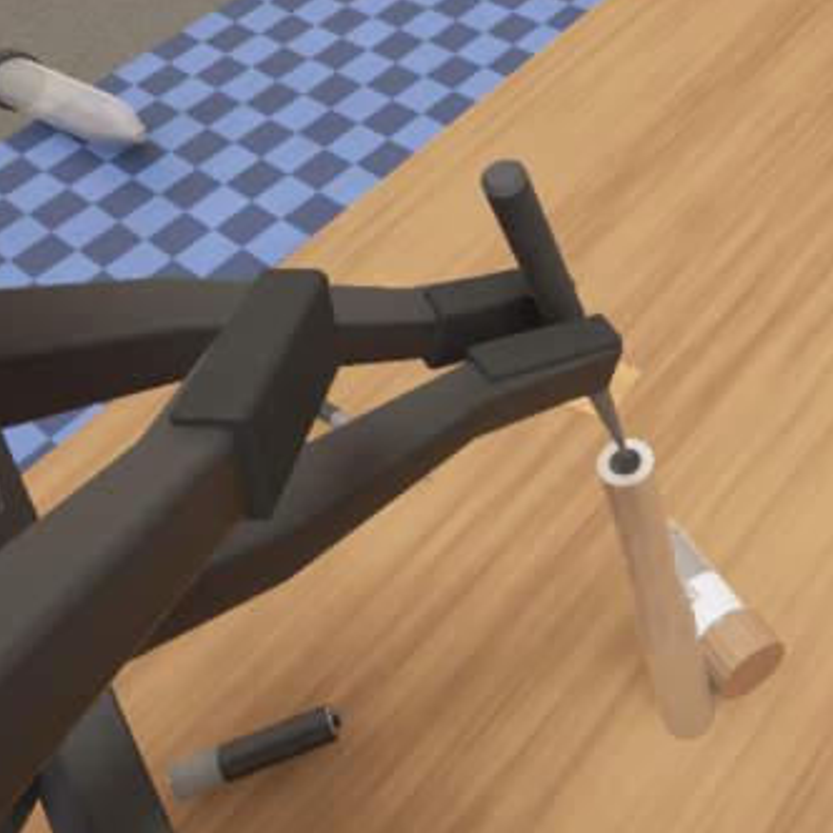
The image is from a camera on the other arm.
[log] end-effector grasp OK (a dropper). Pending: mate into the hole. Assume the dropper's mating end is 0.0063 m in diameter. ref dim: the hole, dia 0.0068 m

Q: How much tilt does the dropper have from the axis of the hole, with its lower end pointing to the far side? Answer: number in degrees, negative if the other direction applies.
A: 10
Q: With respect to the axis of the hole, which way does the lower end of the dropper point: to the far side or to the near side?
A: Far side
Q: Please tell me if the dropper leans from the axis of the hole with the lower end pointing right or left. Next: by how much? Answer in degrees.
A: 4 deg right
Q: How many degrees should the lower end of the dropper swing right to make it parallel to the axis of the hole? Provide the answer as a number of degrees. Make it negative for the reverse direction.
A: -4
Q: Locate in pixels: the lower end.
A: (626, 455)
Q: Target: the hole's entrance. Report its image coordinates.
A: (625, 461)
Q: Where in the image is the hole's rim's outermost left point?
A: (608, 466)
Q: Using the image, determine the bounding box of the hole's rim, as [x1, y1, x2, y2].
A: [608, 447, 641, 475]
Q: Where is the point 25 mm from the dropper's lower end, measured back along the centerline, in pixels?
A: (602, 400)
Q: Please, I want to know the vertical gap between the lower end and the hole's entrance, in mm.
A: 1.7
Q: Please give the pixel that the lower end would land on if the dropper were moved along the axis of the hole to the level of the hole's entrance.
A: (627, 460)
